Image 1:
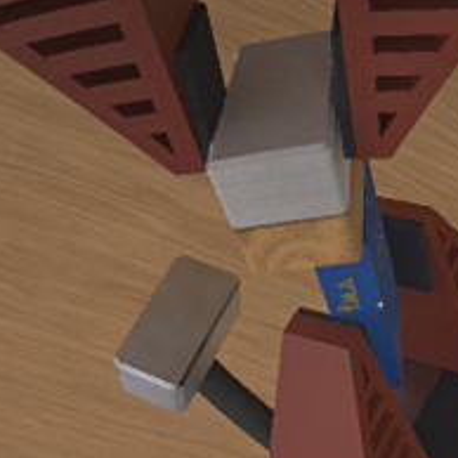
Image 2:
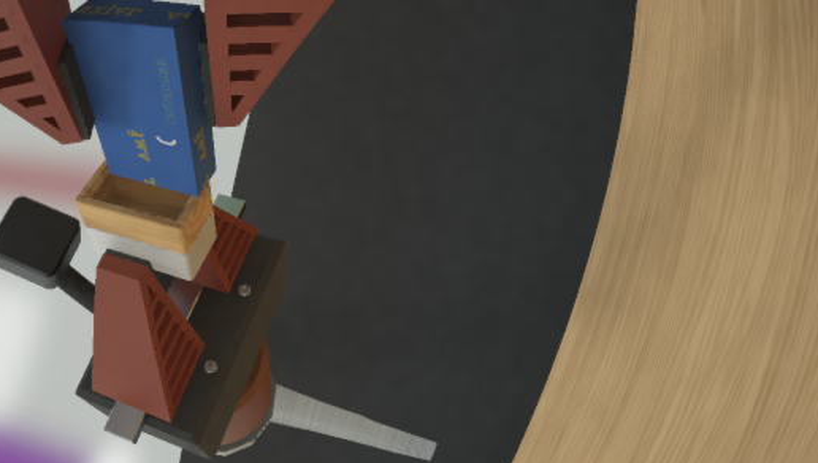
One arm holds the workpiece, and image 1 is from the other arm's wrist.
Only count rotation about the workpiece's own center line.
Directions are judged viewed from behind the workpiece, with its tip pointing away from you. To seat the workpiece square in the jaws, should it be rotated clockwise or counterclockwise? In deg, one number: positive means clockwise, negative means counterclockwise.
-26

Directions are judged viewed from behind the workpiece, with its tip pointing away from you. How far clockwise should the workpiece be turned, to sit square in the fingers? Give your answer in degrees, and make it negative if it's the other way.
-26

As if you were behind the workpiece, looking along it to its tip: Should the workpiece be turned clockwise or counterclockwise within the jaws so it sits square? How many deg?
26 degrees counterclockwise
